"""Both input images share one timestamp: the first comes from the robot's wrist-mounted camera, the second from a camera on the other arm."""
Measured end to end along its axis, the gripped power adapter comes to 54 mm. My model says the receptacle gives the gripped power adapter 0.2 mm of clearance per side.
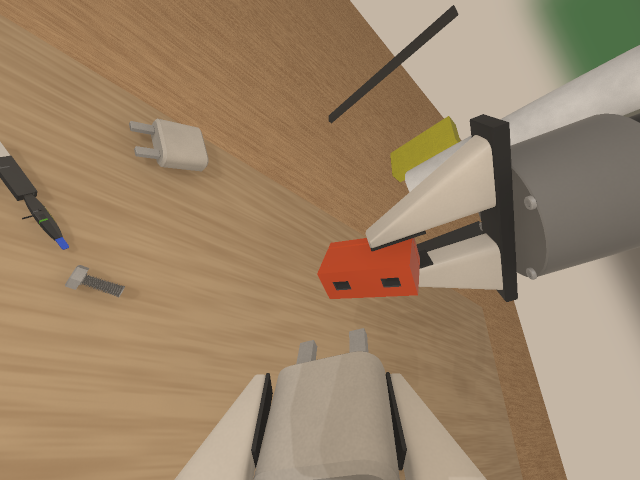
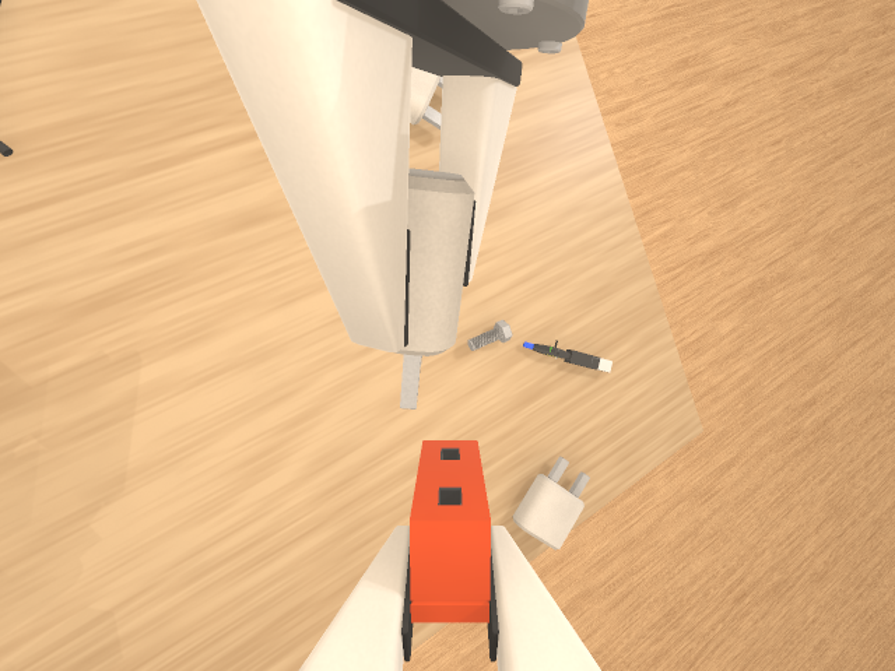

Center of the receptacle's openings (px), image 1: [365, 284]
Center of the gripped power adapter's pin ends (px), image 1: [332, 338]
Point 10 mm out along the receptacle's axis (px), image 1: [361, 301]
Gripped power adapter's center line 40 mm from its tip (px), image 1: [327, 439]
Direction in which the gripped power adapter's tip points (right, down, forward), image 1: [0.08, -0.45, 0.89]
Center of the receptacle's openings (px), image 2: [450, 472]
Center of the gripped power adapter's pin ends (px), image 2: [412, 380]
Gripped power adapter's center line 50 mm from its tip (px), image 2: [428, 190]
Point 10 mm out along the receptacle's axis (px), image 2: [450, 434]
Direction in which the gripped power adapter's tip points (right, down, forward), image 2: [-0.11, 0.91, 0.40]
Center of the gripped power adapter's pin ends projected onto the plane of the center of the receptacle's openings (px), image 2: [413, 449]
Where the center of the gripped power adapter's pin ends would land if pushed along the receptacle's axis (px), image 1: [343, 302]

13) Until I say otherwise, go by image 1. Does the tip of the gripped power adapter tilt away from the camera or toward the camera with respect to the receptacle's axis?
Away

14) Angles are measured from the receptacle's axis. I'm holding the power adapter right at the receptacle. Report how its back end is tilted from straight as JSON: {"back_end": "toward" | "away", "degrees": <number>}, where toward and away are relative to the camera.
{"back_end": "toward", "degrees": 13}

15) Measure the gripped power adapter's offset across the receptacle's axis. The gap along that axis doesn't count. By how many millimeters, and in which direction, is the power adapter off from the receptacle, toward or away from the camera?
16 mm away from the camera

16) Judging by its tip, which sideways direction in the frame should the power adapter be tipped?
Right

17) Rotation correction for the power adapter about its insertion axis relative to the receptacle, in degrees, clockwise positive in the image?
+2

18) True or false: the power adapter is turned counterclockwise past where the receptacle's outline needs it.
True

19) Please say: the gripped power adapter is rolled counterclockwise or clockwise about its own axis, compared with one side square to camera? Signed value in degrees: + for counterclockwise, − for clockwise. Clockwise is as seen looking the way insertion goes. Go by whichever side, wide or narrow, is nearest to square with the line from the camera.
23

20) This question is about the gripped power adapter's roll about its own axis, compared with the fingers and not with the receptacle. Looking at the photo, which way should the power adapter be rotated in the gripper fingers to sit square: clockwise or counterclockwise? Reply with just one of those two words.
clockwise

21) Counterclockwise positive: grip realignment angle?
-21°

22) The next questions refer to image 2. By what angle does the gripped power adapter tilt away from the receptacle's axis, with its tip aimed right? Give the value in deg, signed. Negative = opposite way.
-5

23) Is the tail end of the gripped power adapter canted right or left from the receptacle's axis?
Right
